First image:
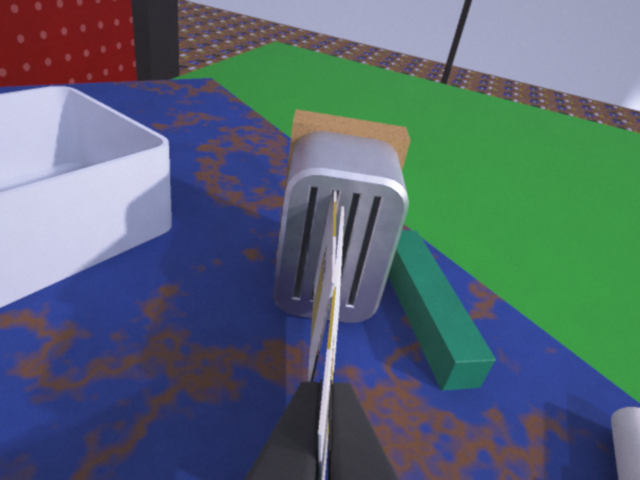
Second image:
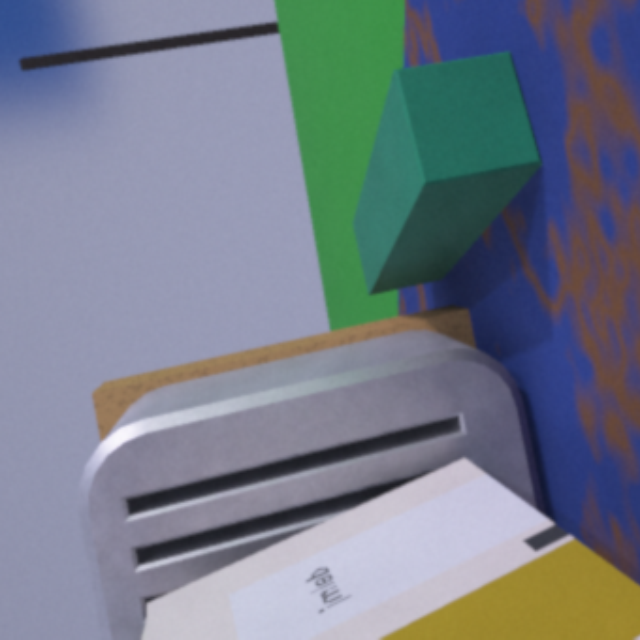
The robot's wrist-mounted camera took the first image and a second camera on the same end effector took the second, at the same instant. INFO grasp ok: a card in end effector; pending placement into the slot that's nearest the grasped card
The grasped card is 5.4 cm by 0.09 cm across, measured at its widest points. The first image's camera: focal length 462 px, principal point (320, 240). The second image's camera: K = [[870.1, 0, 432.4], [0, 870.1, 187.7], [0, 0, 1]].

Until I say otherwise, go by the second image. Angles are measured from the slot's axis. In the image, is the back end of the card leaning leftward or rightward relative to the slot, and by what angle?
Rightward, 6°
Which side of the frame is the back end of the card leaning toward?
Right
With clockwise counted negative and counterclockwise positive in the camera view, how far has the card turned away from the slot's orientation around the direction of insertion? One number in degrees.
+8°
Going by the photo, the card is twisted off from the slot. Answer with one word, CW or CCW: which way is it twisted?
CCW
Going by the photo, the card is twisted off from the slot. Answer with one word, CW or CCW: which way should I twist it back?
CW
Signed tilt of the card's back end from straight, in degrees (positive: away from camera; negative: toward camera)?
+3°
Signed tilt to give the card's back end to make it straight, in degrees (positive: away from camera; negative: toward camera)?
-3°
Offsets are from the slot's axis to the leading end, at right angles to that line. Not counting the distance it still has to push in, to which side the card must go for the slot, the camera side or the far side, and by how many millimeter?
To the camera side, 1.3 mm.
